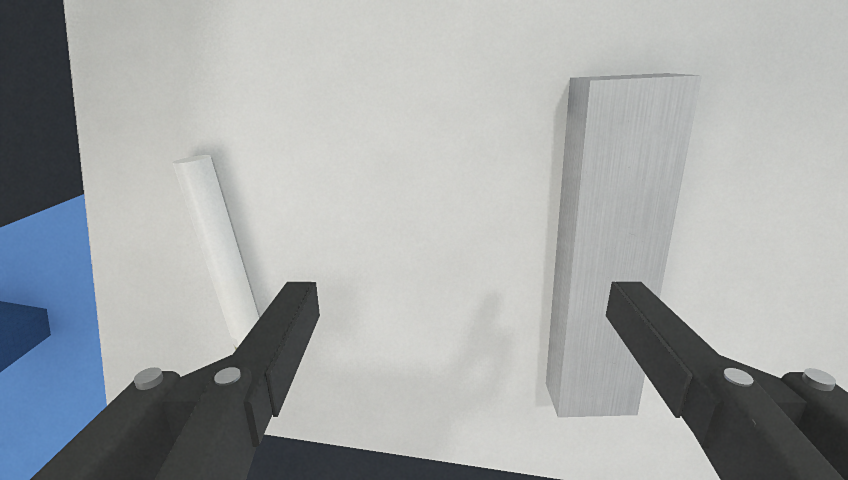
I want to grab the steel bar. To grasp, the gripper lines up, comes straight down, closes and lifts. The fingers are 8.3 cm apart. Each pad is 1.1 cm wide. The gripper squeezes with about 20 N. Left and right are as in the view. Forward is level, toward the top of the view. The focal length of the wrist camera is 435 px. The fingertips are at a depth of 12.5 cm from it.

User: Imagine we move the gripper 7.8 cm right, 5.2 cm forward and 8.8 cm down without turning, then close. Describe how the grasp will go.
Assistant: It swings in the fingers, since they grip too far from its center of mass.
